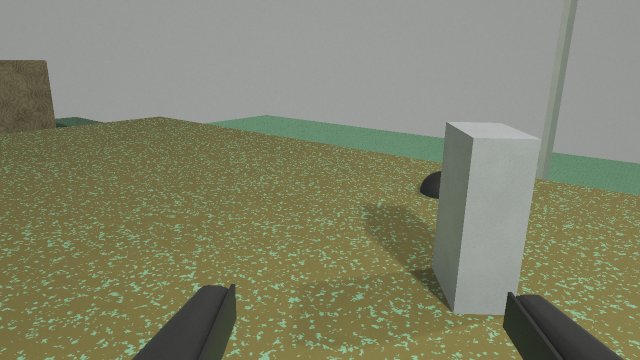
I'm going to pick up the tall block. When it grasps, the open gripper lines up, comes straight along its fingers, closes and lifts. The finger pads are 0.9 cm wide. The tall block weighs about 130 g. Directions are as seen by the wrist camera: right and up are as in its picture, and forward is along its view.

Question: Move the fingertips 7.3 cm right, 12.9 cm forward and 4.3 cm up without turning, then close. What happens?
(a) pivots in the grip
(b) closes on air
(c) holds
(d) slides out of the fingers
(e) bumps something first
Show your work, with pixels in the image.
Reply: Open fingertips: (421, 150) and (539, 152)
Their height above the table: 8.1 cm
Way in: clear.
The fingers overlap it by 2.4 cm from their tips.
Width at the pads: 3.0 cm
Once gripped, the pads press on it head-on.
Weight: about 130 g
Center of mass: (478, 213)
The pads can hold that.
Answer: c
